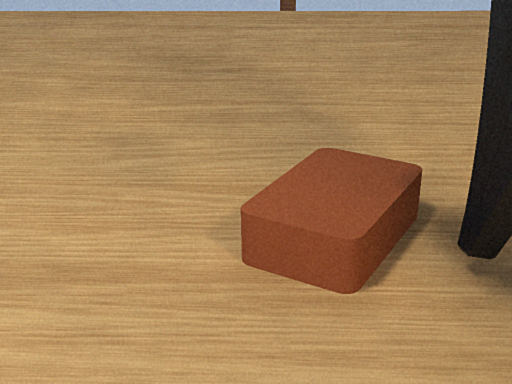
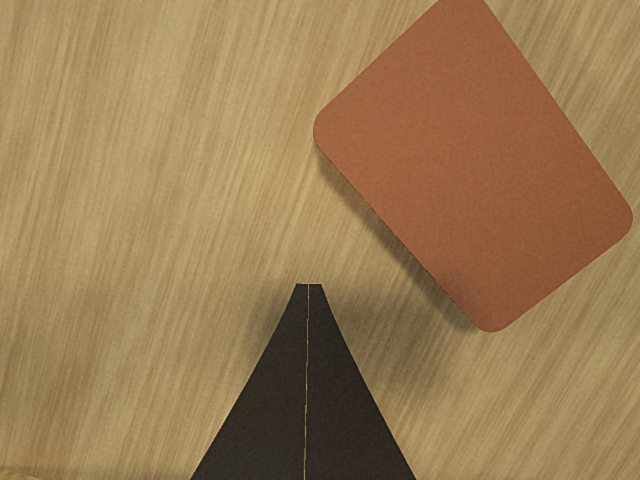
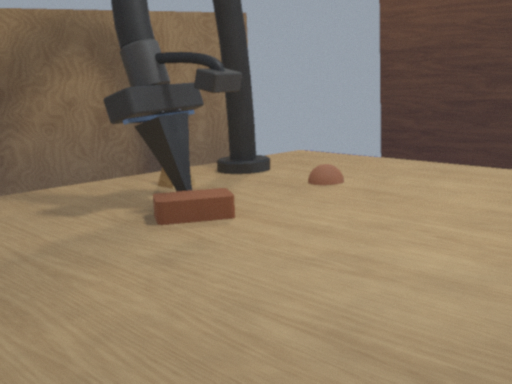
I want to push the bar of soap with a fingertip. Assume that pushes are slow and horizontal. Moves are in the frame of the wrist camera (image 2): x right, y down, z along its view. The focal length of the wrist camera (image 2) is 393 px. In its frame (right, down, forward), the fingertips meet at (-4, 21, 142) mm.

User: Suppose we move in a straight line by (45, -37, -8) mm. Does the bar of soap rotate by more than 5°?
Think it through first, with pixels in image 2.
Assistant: The push goes from (308, 297) to (439, 191).
In image 2, it goes mostly right.
The center of mass is at (461, 174). Projected to the push's height, it's at (457, 173).
The push's line passes through the center of mass.
Pushing right, through the center of mass, slides it with almost no turn.
Answer: No
